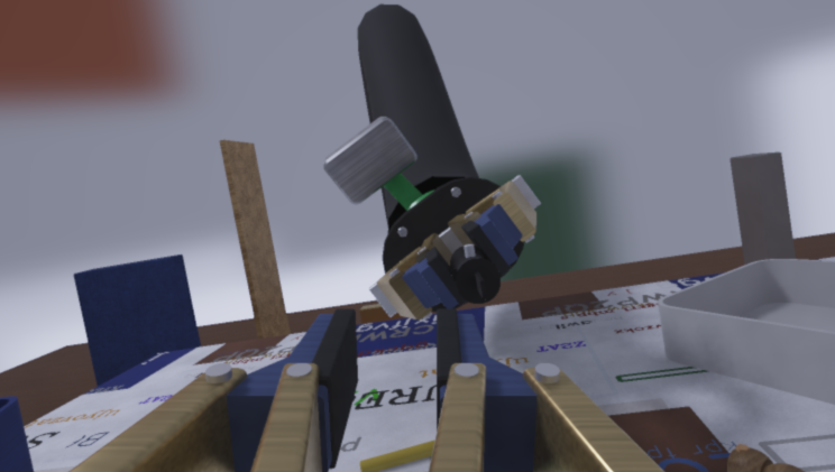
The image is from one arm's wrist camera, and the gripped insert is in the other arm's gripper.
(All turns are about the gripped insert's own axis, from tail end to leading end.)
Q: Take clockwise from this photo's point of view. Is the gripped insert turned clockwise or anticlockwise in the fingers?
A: clockwise
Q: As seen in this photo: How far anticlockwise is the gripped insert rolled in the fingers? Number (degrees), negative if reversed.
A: -27
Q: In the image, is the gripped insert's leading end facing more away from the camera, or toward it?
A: toward
